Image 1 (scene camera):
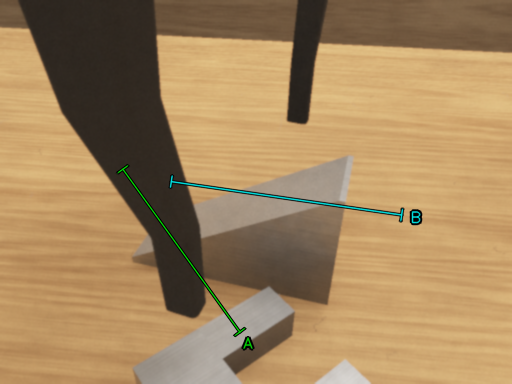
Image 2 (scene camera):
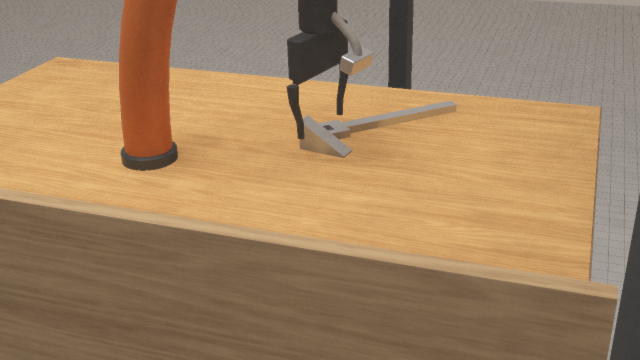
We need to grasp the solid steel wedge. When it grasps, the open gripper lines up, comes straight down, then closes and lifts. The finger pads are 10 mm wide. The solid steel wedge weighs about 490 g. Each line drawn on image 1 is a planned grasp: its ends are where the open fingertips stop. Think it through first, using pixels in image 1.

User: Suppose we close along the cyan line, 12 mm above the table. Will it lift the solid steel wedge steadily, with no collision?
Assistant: Open fingertips: (171, 181) and (401, 215)
Way in: clear.
Between the pads: nothing. They close 11 mm to the side of it.
Answer: No.
